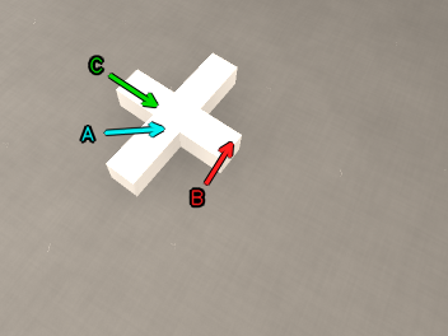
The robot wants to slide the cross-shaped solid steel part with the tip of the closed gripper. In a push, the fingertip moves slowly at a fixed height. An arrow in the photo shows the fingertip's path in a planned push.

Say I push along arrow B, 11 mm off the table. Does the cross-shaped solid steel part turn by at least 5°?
Yes
